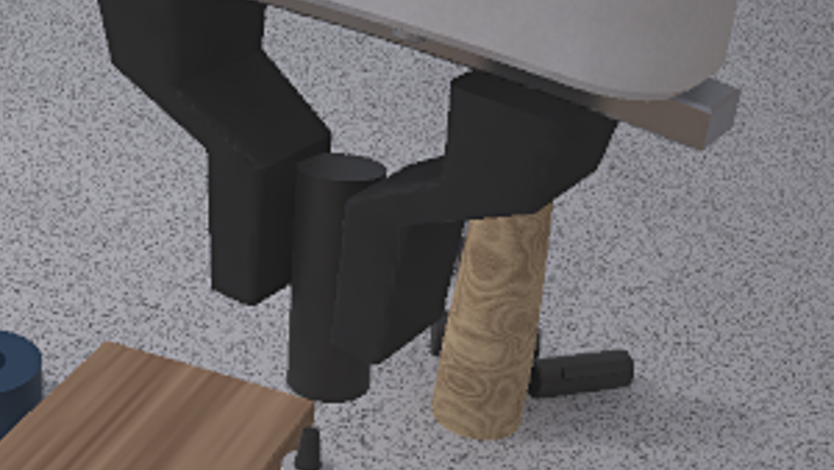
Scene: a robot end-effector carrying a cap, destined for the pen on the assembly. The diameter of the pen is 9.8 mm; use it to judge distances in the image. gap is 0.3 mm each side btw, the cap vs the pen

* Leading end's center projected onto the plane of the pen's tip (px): (324, 420)
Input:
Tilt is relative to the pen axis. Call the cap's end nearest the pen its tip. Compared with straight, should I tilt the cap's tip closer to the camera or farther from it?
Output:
Farther from the camera.
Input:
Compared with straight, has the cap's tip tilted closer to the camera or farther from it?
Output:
Closer to the camera.
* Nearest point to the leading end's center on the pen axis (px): (315, 394)
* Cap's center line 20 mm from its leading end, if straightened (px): (339, 279)
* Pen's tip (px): (311, 431)
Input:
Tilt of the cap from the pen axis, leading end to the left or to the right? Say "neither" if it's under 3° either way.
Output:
neither
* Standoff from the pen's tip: 7.4 mm
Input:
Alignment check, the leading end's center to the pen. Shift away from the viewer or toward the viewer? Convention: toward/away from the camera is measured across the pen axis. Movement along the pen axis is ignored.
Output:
Toward
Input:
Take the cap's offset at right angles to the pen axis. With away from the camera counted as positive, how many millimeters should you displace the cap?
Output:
-3.6 mm
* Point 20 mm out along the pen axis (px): (321, 329)
